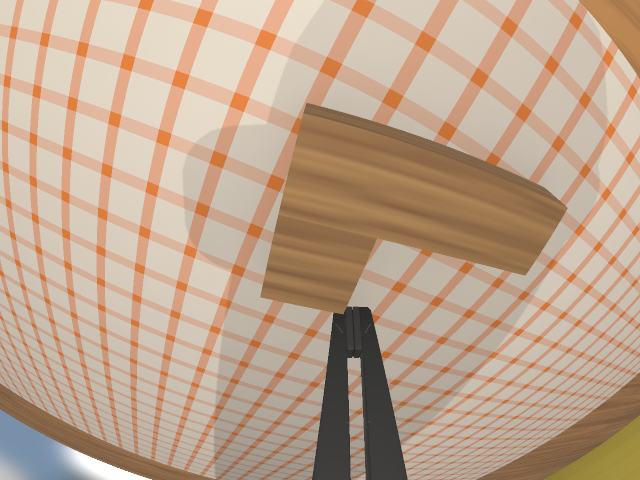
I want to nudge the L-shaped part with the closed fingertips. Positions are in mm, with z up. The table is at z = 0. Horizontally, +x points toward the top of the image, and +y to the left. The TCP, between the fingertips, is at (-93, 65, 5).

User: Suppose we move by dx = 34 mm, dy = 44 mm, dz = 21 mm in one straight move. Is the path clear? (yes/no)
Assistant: no

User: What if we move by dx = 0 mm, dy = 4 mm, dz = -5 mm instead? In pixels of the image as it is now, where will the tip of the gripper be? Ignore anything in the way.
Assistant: (339, 301)

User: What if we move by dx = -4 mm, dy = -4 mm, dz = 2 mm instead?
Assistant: (361, 323)

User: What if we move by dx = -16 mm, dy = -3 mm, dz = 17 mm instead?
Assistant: (358, 376)
